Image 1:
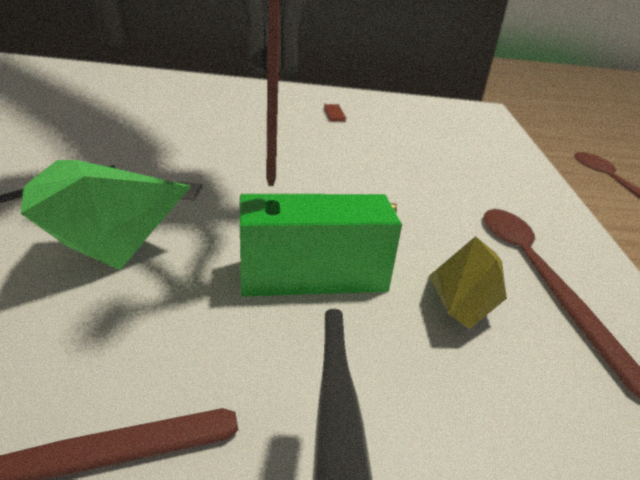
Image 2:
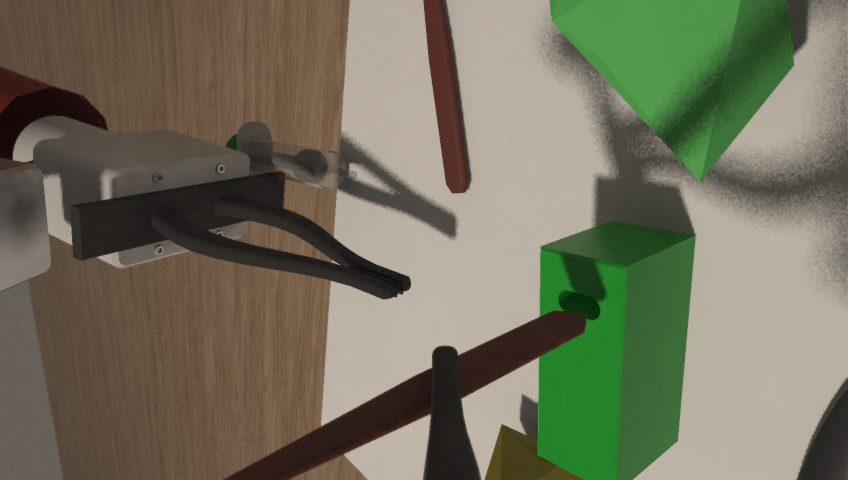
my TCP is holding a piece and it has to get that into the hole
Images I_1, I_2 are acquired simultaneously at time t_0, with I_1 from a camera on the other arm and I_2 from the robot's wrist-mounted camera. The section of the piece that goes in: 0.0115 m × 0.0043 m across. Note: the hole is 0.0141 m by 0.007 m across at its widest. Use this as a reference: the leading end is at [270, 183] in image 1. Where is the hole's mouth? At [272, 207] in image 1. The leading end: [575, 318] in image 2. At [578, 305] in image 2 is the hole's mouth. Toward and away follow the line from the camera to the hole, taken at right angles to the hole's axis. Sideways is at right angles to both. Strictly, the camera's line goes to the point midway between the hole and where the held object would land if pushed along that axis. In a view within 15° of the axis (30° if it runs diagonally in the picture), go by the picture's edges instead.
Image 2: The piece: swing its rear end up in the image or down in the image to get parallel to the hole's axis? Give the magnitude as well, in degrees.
0°
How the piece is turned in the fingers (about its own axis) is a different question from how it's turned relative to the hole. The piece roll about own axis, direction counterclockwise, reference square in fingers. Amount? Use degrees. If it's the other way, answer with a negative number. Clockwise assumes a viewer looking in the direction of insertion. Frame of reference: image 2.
0
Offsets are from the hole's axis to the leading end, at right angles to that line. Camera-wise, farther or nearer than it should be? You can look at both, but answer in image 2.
Nearer
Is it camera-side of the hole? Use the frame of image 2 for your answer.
Yes.
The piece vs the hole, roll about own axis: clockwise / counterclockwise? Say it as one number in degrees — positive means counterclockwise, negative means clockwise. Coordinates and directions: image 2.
-2
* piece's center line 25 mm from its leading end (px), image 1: [271, 128]
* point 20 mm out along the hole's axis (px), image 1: [273, 166]
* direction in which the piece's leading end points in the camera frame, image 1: [-0.07, 0.84, 0.54]
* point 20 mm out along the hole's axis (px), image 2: [534, 326]
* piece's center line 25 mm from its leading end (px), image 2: [515, 348]
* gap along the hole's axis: 9.4 mm
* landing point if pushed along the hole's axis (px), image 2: [595, 308]
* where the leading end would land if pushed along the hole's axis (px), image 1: [270, 201]
